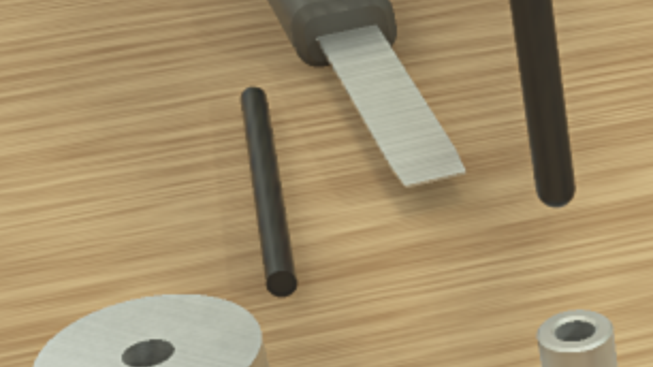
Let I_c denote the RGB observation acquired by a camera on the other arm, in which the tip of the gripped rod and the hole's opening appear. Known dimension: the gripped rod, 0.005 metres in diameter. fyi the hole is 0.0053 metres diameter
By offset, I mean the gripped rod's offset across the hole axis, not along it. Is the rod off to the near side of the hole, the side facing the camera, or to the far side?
far
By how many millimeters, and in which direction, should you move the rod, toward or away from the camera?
3 mm toward the camera
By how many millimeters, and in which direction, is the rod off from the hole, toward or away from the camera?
3 mm away from the camera
